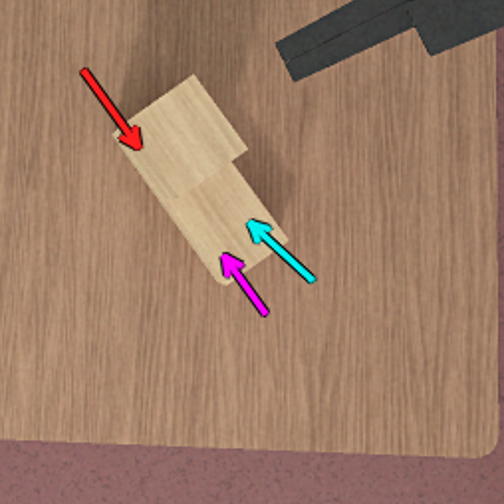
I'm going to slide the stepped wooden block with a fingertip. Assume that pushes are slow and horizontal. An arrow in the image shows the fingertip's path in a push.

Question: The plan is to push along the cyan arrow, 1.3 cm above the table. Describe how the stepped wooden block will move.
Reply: It slides along with almost no turn.
